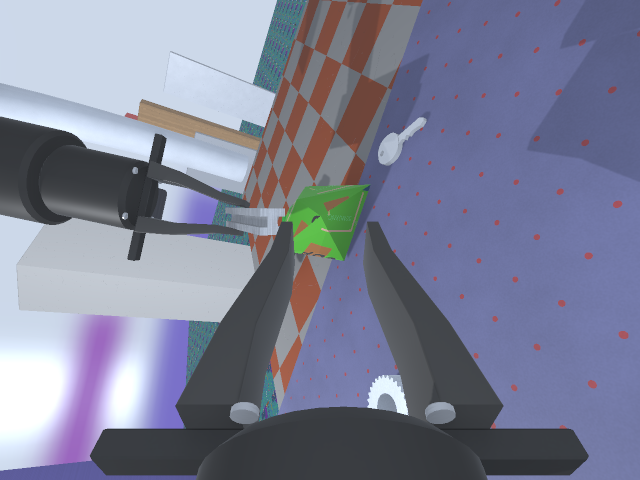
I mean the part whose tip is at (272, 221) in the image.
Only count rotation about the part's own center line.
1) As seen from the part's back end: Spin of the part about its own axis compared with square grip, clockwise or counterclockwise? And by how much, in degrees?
Clockwise, 13.6 degrees
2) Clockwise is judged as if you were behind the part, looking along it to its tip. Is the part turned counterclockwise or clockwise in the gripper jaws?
Clockwise
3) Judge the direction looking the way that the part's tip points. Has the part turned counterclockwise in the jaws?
No
